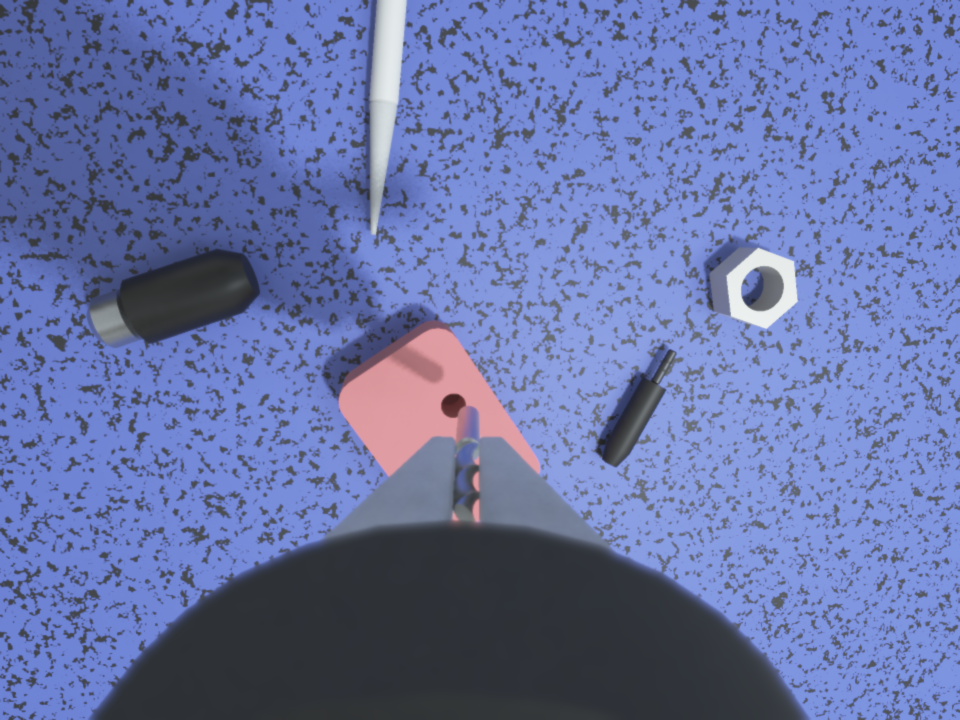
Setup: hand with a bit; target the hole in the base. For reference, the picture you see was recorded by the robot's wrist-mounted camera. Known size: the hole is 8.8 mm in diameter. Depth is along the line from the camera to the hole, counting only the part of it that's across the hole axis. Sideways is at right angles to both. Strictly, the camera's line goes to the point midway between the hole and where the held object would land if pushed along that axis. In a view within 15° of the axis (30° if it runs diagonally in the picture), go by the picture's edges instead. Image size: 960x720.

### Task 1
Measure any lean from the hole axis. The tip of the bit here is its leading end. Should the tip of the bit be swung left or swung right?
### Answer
It should be swung left.

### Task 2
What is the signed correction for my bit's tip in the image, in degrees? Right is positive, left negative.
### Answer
-7°

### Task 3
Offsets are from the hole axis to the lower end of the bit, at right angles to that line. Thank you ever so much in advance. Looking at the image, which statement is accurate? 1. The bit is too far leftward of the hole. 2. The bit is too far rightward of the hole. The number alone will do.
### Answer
2

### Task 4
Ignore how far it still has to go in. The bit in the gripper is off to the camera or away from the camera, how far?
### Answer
To the camera, 2.8 mm.

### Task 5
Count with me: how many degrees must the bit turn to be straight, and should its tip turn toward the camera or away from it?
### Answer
3 degrees, toward the camera.
